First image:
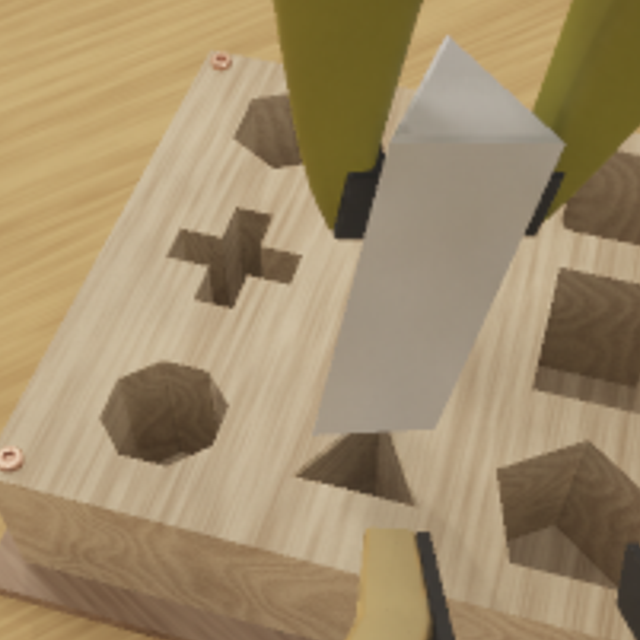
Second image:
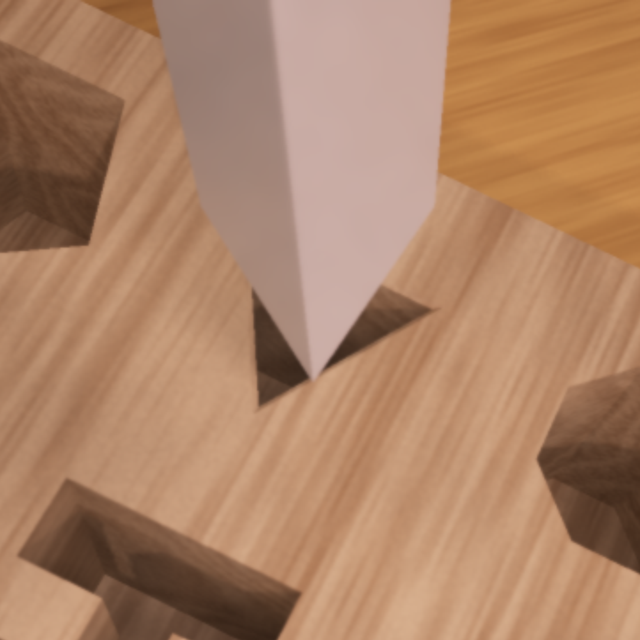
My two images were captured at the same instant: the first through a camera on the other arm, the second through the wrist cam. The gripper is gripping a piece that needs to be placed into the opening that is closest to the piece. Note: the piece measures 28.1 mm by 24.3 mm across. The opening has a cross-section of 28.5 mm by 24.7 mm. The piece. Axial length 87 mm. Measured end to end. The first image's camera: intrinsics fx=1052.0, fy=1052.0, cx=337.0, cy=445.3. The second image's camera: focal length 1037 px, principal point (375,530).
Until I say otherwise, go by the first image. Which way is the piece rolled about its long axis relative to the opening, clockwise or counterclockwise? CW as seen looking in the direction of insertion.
Counterclockwise

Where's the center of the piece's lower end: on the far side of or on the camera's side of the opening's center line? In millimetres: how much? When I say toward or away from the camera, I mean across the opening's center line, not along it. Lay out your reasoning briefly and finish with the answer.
The first image: bottom at (367,403), opening at (364,460)
The second image: bottom at (316,266), opening at (314,307)
Let g be the gap along the axis, d the offset away from the first image's camera, and s the offset to the right in the first image
s ≈ -0.1 mm
In the first image it looks 12.9 mm out along the axis: 0.53 g + 0.85 d = 12.9
In the second image it looks 4.7 mm out along the axis: 0.51 g - 0.85 d + 0.1 s = 4.7
Solving: g = 16.9 mm, d = 4.6 mm
Final answer: 4.6 mm to the far side

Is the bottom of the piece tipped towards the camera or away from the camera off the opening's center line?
Away
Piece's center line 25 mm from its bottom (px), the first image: (389,338)
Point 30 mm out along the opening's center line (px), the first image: (369,386)
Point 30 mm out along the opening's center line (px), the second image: (336,163)
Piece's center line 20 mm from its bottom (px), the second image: (306,144)
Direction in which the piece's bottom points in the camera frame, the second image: [0.00, 0.38, 0.93]
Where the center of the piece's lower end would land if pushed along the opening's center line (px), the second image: (306,336)
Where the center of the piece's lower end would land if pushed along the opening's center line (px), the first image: (365,444)
